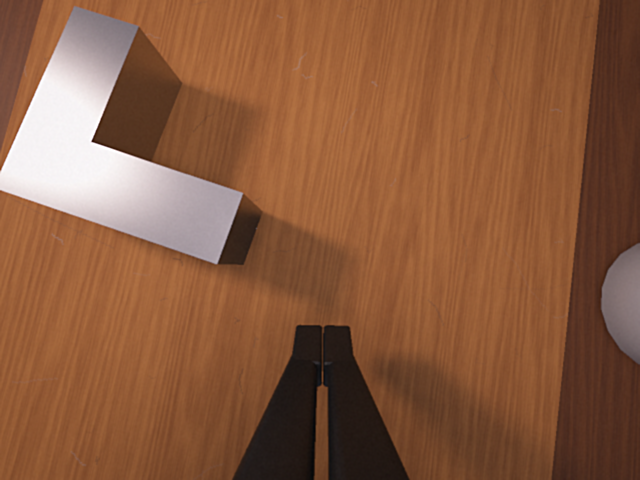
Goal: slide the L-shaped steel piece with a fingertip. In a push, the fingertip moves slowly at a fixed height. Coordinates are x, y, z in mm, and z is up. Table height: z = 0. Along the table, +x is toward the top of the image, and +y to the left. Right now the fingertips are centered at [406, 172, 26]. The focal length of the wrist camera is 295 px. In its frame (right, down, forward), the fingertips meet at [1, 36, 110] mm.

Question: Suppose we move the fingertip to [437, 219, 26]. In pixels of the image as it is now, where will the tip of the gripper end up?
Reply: [200, 252]

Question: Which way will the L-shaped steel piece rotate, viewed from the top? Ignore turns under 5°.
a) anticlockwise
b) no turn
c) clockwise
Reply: b

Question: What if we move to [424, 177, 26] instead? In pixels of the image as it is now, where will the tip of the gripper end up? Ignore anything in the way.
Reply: [310, 287]

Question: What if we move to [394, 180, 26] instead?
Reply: [301, 369]
